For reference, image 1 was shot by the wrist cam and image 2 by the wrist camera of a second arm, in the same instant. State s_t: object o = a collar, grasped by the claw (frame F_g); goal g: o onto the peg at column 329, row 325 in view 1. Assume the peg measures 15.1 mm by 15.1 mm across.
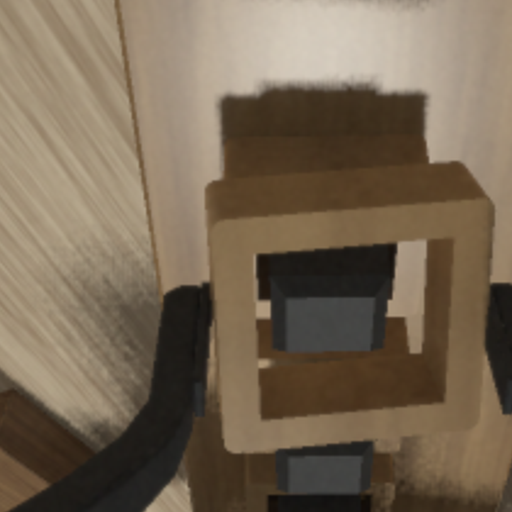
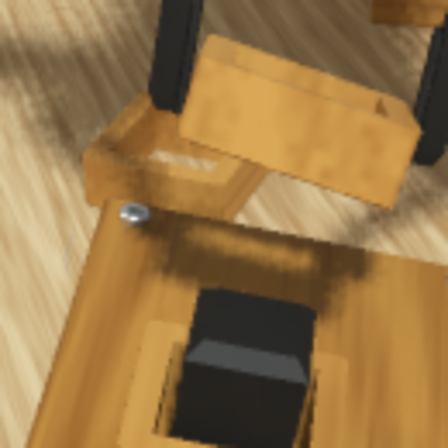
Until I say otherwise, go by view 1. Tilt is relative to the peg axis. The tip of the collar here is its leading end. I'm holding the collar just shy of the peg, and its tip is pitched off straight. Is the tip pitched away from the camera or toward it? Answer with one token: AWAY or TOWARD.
AWAY
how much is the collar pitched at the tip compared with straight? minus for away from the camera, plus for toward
-19°
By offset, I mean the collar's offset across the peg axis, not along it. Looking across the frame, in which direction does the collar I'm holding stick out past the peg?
To the right.
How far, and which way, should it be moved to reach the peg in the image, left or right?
1 mm left
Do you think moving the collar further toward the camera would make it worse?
Yes
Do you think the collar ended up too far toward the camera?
Yes
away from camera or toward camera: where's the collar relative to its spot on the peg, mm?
toward camera, 21 mm
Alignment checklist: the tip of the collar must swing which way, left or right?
right
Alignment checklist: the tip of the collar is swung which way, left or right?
left
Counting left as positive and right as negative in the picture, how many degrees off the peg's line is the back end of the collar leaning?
-9°
